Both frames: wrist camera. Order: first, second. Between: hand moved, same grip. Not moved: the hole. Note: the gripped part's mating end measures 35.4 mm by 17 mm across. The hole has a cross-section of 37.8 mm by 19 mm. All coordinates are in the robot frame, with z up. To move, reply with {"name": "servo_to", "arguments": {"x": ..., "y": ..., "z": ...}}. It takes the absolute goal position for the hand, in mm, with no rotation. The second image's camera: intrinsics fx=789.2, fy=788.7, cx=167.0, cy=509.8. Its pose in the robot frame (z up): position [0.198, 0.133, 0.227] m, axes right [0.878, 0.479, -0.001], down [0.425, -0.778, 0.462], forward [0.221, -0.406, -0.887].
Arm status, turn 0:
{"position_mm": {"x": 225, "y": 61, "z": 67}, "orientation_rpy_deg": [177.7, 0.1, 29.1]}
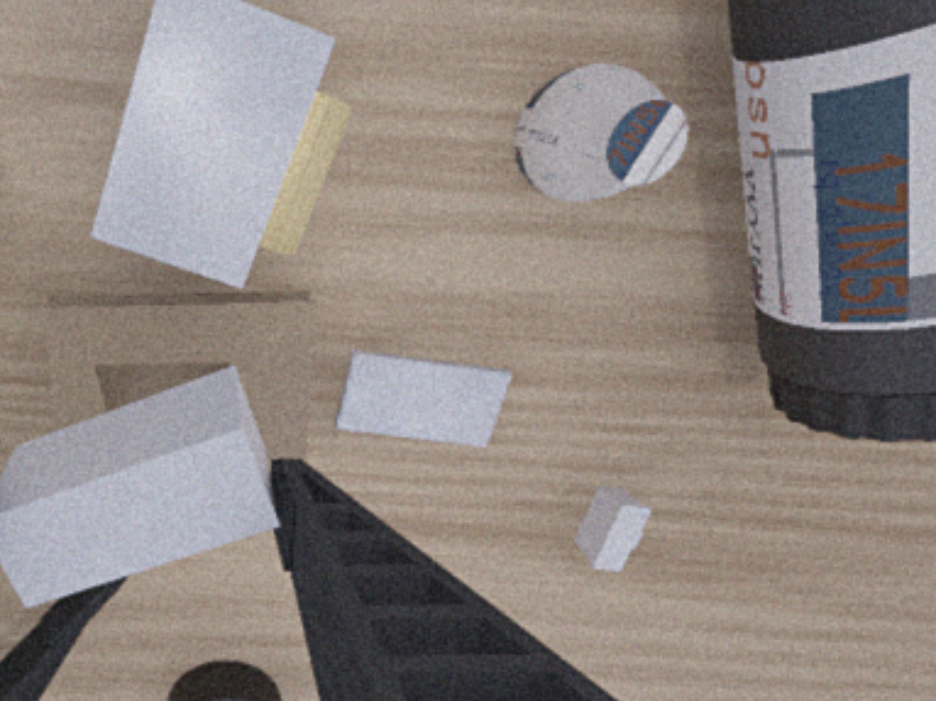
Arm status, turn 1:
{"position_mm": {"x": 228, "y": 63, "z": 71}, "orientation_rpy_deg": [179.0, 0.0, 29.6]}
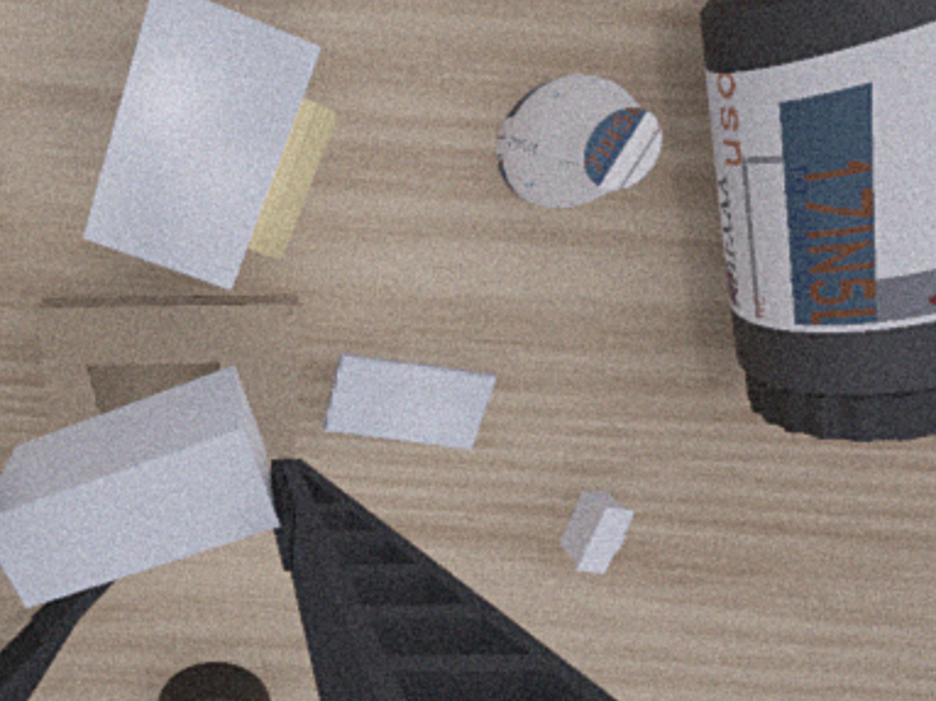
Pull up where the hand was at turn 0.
{"x": 225, "y": 61, "z": 67}

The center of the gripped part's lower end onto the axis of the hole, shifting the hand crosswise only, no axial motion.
{"name": "servo_to", "arguments": {"x": 230, "y": 64, "z": 71}}
